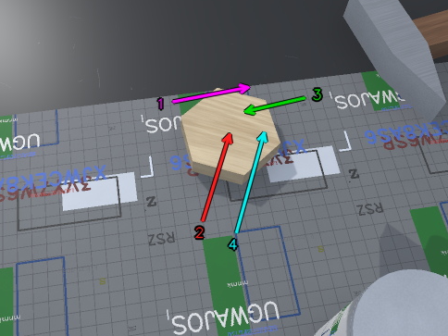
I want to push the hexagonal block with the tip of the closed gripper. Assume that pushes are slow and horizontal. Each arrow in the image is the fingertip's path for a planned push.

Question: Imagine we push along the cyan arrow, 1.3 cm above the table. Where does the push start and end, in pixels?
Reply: From [236, 232] to [264, 133]

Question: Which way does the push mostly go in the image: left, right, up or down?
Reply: up

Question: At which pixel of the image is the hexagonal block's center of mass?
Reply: [229, 135]

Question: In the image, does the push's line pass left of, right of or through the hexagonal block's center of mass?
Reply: Right of it

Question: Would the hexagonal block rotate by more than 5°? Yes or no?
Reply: Yes
